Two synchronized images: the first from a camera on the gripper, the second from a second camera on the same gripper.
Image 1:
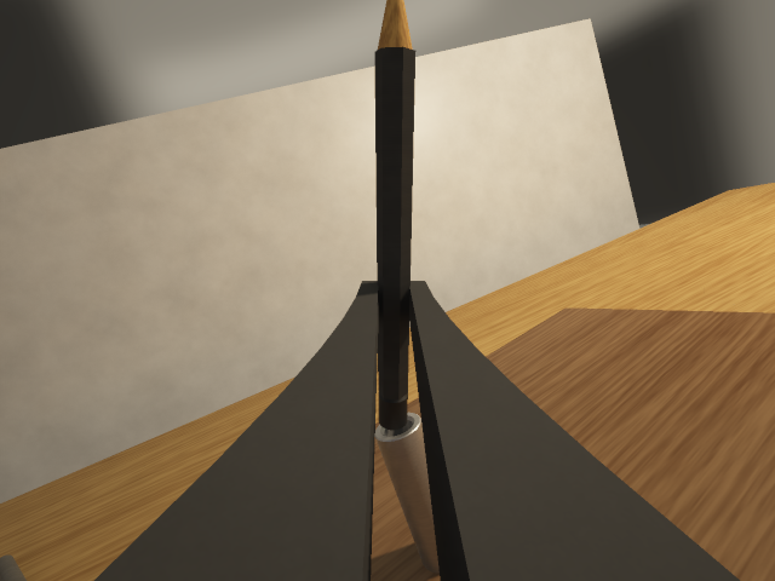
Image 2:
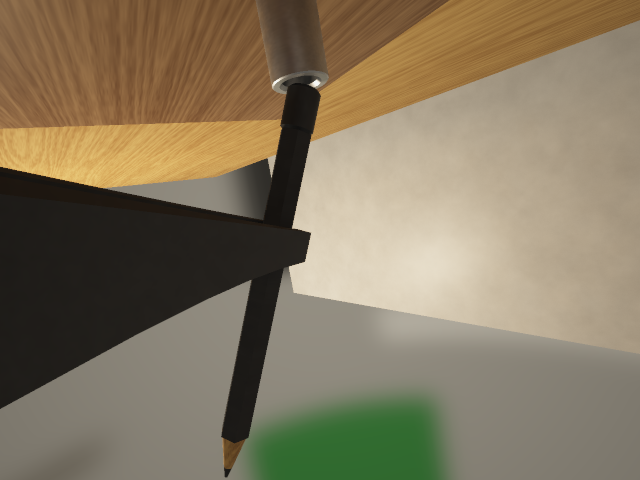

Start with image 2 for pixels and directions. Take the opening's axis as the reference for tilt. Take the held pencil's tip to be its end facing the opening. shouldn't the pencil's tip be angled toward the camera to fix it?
yes
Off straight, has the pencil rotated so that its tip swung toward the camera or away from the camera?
Away from the camera
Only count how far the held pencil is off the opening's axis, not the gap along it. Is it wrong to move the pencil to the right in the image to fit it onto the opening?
Yes
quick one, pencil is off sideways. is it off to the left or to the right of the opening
to the right
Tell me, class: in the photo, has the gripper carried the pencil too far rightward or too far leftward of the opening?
It has carried it too far rightward.
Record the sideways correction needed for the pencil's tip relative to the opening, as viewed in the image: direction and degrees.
Left, 22°
